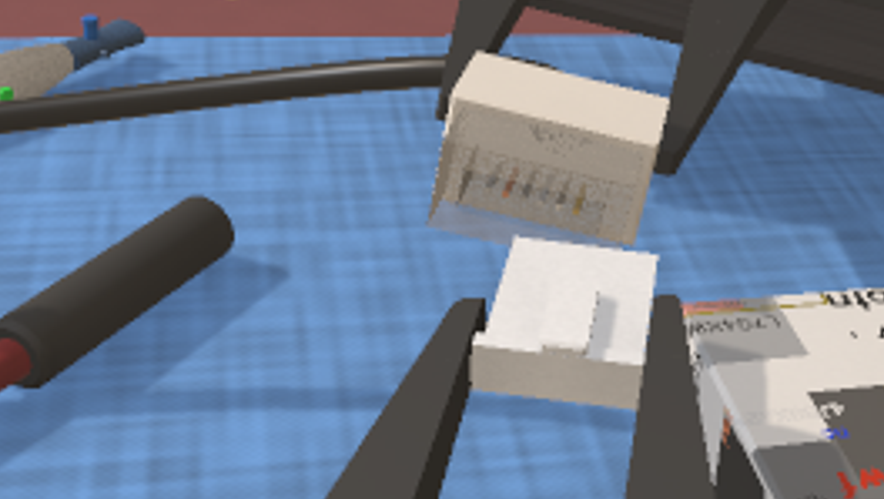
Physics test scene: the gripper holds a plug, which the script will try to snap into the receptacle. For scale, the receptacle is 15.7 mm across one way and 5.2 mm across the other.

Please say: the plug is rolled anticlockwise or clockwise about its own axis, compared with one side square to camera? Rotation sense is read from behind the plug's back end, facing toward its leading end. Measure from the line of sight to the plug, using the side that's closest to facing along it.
anticlockwise
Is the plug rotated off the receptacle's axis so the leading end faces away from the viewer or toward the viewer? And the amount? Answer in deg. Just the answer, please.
2° toward
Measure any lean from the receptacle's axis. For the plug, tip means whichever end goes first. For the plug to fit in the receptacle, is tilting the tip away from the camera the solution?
Yes
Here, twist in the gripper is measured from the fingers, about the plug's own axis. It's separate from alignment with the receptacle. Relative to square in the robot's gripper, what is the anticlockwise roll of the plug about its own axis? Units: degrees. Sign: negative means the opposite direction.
-9
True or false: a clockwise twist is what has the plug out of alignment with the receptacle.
False
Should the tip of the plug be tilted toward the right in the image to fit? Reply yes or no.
yes
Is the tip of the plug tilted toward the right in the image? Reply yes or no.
no
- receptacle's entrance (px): (529, 206)
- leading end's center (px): (584, 262)
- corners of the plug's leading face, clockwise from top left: (515, 235), (658, 253), (653, 289), (512, 272)
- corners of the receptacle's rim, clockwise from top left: (464, 169), (604, 203), (594, 244), (455, 210)
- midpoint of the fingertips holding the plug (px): (570, 310)
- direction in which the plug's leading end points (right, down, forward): [0.02, -0.41, 0.91]
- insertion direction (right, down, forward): [0.05, -0.37, 0.93]
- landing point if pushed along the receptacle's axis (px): (595, 227)
